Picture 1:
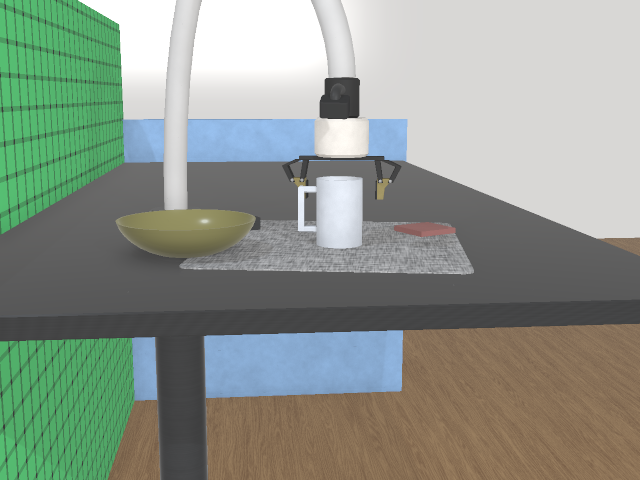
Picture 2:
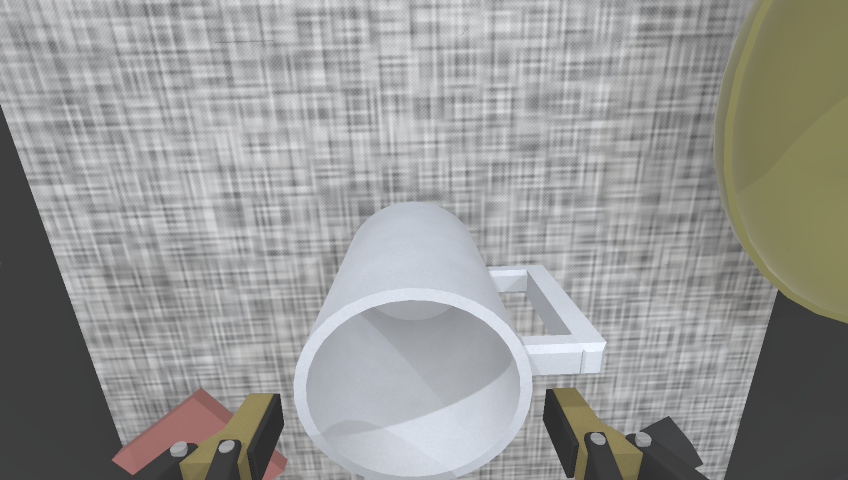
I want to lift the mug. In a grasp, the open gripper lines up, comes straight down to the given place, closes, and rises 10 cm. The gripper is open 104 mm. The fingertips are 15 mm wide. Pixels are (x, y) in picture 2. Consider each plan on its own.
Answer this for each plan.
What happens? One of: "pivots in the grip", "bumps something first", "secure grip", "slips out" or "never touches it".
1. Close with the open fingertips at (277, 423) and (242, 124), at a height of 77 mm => never touches it
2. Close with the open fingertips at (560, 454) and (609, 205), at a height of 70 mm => secure grip
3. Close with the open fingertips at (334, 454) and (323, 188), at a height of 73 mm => slips out
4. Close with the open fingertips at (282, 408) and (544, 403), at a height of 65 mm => slips out
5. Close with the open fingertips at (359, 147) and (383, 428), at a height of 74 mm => secure grip
